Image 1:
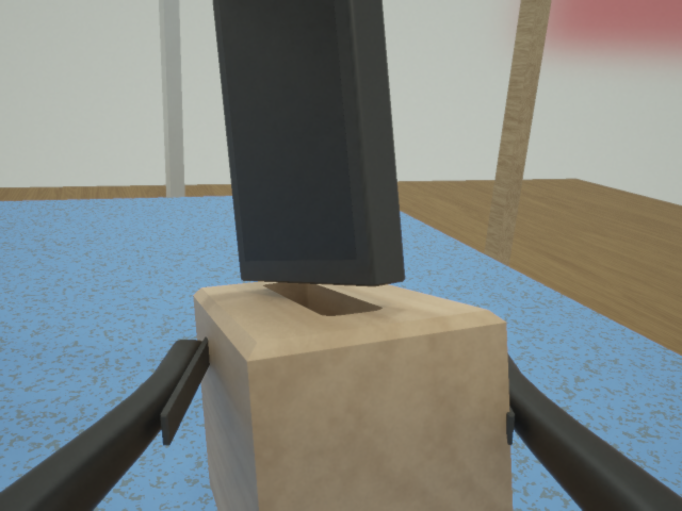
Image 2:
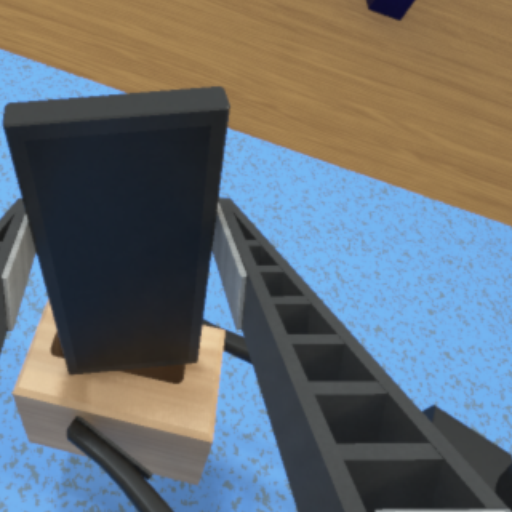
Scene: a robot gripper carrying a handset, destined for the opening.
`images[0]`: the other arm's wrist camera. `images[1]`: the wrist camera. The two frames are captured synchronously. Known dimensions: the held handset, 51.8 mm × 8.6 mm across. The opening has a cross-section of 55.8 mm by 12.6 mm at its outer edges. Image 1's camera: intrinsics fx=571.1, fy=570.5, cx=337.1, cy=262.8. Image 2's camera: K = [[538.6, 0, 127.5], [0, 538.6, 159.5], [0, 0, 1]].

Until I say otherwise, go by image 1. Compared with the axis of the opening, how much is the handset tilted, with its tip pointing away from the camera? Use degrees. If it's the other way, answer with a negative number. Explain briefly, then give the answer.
Tip at (311, 281)
50 mm back along its center line: (289, 49)
If it were straight, that would be at (295, 46)
The difference has a component of 2.3 px away from the camera
At about 1.32 px/mm, that's 2.3 / 1.32 = 1.7 mm
Its back end leans asin(1.7 / 50) = 2° that way, so its tip points towards the camera
So: -2
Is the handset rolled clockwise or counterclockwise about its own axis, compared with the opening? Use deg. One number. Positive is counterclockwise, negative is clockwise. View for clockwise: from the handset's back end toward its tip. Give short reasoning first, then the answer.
Across its tip, its midline runs from (297, 283) to (325, 278)
Matched to the opening, that would run from (294, 283) to (328, 279)
So it's rolled about 18° counterclockwise
So: 18
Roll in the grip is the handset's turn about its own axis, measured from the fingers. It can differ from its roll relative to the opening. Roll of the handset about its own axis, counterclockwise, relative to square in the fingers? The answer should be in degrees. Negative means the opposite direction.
4
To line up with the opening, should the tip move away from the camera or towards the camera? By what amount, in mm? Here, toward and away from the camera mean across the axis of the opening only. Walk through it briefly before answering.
Image 1: tip at (311, 281), opening at (312, 294)
Image 2: tip at (132, 359), opening at (117, 355)
Let g be the gap along the axis, d the offset away from image 1's camera, and s the offset to the right in image 1
s ≈ 0.0 mm
In image 1 it looks 3.0 mm out along the axis: 0.99 g + 0.15 d = 3.0
In image 2 it looks 6.0 mm across the axis (right is positive): -0.85 d + 0.52 s = 6.0
Solving: g = 4.1 mm, d = -7.1 mm
So: 7.1 mm away
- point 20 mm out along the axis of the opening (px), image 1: (306, 208)
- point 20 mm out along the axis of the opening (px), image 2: (117, 331)
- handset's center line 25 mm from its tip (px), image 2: (130, 328)
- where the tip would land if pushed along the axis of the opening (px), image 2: (132, 363)
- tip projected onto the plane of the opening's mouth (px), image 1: (312, 299)
